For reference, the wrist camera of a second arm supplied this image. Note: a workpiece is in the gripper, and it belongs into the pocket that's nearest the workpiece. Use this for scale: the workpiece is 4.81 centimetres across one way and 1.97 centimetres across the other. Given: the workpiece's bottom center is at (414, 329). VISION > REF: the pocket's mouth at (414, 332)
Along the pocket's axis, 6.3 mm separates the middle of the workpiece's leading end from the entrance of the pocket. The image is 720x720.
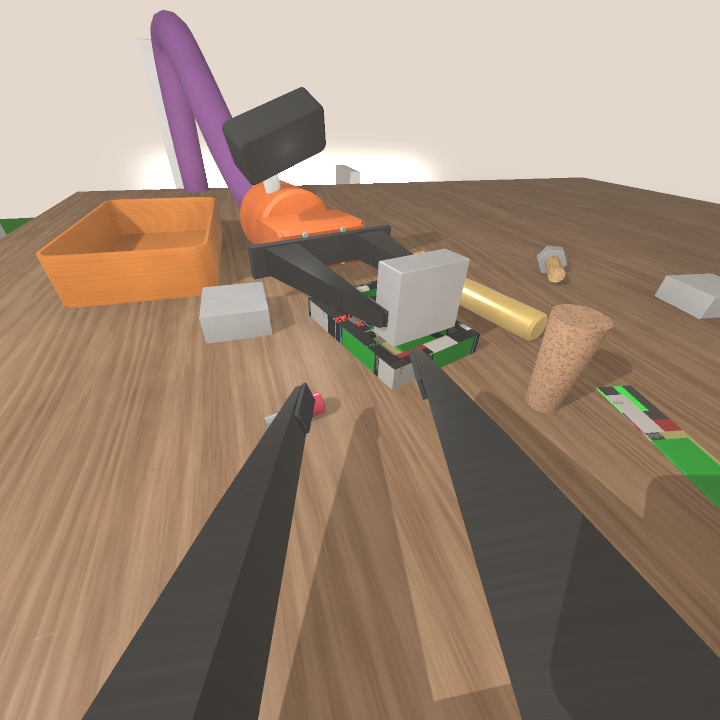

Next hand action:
Shift the workpiece 6.5 mm further from the camera. Then guide it straight in.
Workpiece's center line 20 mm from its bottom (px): (419, 299)
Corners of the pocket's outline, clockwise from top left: (372, 335), (430, 315), (454, 329), (394, 352)
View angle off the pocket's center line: 59.1°
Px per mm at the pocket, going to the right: 1.6
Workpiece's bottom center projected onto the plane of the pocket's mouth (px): (413, 337)
